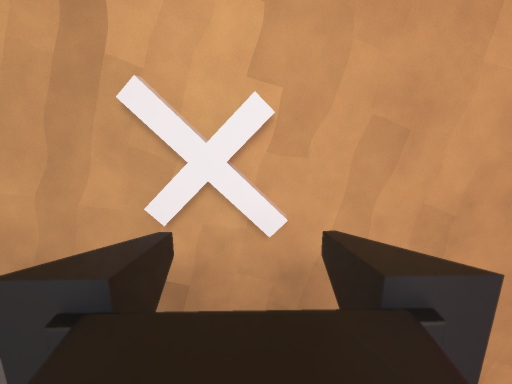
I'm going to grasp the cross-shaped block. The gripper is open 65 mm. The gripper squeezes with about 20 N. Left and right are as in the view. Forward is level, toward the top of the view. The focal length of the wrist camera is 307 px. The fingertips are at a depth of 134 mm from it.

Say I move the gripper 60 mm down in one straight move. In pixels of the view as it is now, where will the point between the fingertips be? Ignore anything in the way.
(247, 202)

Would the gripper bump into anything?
No

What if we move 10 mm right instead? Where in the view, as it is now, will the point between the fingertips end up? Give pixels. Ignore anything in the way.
(271, 242)

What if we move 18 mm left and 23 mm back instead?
(209, 289)

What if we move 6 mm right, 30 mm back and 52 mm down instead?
(257, 252)

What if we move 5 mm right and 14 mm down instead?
(258, 230)
